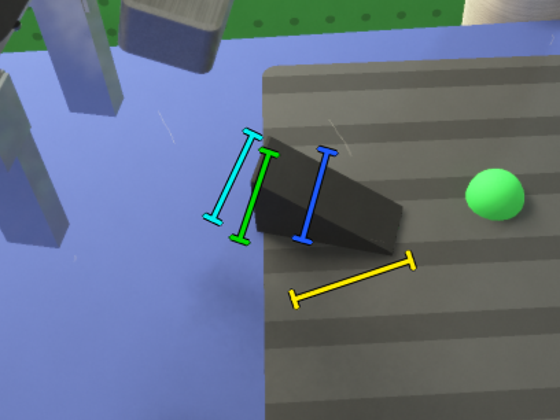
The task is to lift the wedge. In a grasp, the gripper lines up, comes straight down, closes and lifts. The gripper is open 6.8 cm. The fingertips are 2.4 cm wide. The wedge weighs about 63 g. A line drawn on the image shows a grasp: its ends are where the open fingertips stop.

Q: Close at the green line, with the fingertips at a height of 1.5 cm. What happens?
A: It's held firmly, and lifts cleanly.
